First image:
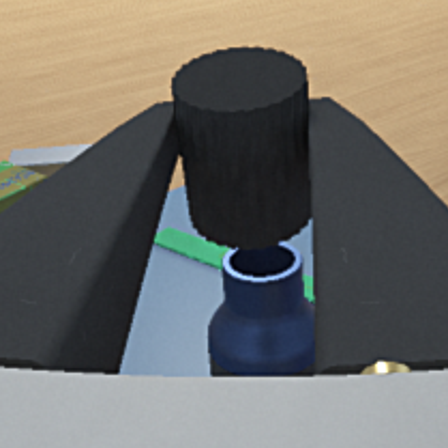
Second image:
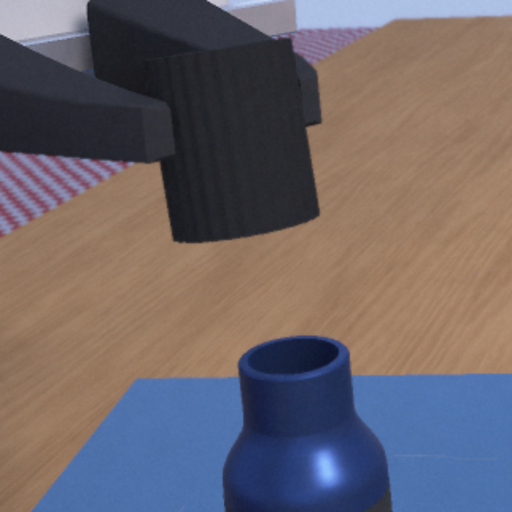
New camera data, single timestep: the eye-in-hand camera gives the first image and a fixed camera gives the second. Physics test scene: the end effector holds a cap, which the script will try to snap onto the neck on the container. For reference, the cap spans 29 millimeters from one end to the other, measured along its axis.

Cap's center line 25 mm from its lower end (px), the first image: (240, 96)
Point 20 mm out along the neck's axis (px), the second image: (280, 233)
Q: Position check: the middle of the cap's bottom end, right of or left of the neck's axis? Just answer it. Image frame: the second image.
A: Left
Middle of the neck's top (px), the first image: (262, 259)
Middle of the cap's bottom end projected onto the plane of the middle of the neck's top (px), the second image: (258, 334)
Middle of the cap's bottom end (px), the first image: (251, 210)
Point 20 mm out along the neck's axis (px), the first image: (257, 175)
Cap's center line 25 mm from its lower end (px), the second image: (221, 72)
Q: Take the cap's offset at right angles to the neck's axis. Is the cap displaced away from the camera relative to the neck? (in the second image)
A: Yes
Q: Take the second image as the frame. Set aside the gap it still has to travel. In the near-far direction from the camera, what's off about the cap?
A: It's too far from the camera.
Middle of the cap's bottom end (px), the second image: (246, 226)
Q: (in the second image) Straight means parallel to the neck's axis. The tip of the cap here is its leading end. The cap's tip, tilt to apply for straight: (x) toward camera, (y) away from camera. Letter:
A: y
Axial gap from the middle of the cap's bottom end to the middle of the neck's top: 18.5 mm
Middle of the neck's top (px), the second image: (293, 356)
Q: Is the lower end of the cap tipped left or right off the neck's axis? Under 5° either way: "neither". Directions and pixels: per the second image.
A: neither
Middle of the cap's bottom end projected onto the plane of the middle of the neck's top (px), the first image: (256, 290)
